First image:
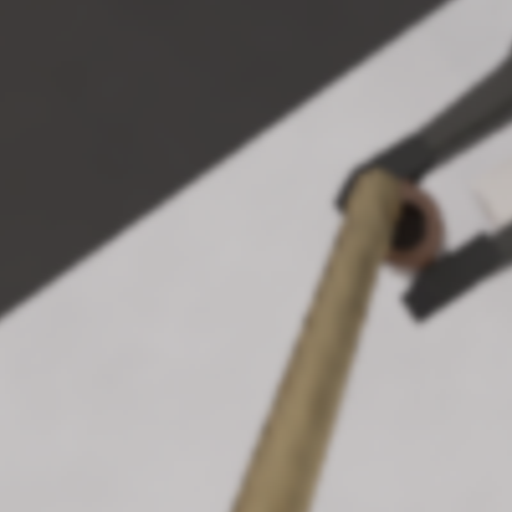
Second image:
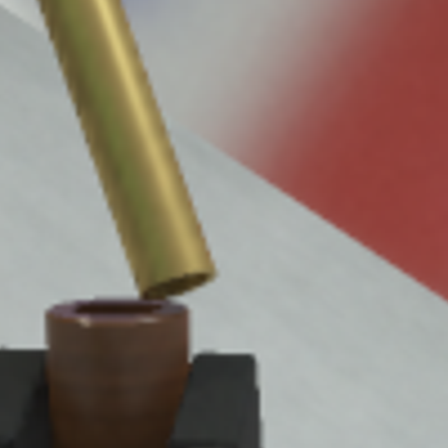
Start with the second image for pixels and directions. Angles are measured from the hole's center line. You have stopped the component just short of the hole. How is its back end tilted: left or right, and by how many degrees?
Left, 16°
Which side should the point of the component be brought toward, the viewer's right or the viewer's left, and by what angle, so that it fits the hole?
The viewer's left, 16°
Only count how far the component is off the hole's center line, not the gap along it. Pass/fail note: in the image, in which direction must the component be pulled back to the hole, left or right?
Left
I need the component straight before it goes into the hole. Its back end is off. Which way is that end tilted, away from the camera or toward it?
Away from the camera.
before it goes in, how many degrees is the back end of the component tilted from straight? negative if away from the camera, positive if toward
-23°
